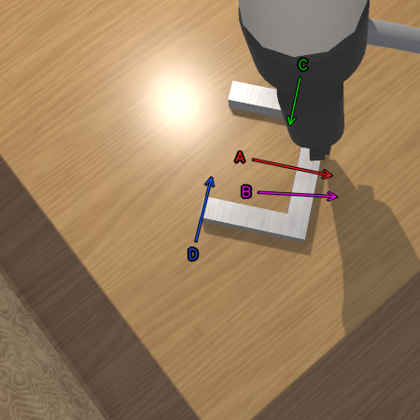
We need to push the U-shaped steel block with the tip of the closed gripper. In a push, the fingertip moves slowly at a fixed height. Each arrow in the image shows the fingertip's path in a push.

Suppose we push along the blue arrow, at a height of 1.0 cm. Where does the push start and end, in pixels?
From [195, 241] to [211, 178]

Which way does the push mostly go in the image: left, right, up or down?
up

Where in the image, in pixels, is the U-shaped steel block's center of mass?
[280, 163]

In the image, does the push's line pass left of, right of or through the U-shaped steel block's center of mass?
Left of it

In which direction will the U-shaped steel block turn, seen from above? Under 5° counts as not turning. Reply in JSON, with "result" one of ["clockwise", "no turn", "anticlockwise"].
{"result": "clockwise"}
